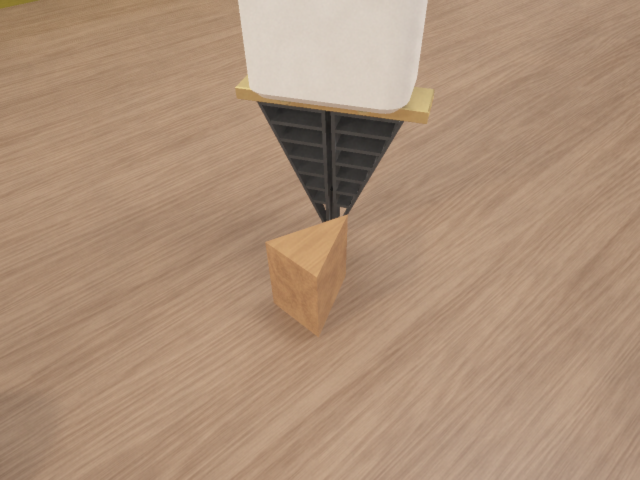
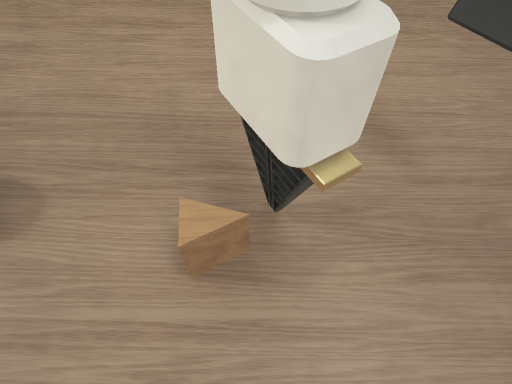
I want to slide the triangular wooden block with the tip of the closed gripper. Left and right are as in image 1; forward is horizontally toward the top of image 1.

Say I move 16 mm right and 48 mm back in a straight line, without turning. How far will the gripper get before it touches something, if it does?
About 28 mm
